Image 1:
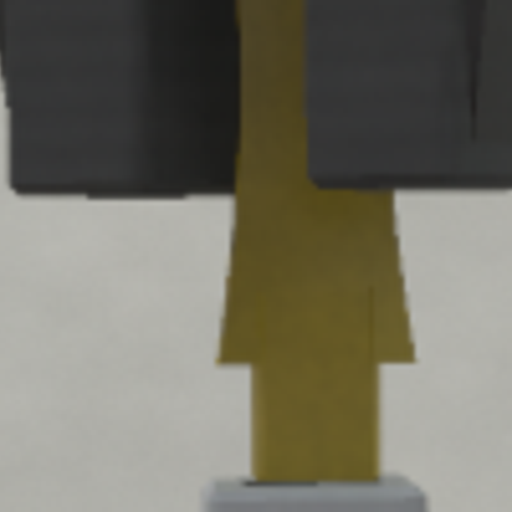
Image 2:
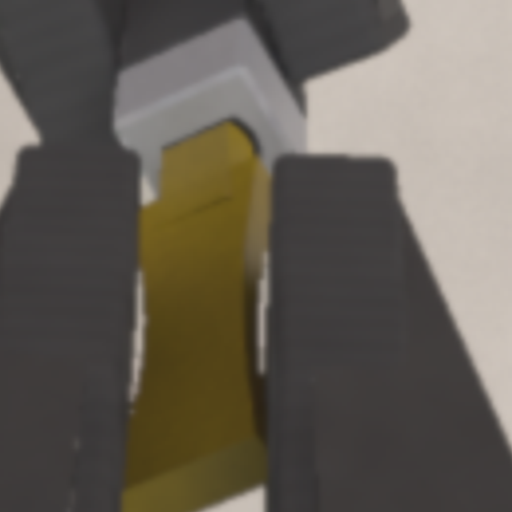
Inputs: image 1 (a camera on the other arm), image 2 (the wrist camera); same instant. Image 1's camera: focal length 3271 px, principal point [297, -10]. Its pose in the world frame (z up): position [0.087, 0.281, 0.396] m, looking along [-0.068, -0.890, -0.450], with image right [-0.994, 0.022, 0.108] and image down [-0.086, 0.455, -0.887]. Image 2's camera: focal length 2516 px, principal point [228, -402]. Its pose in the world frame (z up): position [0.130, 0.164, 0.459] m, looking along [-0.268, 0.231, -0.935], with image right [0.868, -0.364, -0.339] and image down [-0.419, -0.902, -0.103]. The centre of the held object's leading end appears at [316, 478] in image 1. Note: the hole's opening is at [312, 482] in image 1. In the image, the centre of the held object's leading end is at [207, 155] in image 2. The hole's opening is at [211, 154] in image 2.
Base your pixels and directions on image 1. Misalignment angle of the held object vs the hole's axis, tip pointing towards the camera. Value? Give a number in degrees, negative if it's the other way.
0.0
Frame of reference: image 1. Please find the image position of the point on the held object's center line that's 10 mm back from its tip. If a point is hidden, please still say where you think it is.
[313, 236]
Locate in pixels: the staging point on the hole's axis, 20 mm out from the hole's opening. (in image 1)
[305, 1]
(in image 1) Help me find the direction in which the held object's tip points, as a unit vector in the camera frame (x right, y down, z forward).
[0.01, 1.00, -0.09]
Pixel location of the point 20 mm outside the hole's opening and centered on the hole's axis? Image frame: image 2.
[205, 369]
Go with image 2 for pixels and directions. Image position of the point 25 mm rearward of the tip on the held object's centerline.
[197, 435]
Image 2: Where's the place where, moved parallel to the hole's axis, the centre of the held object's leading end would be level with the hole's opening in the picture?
[207, 153]
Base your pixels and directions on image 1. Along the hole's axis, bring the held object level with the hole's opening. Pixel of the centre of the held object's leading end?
[316, 482]
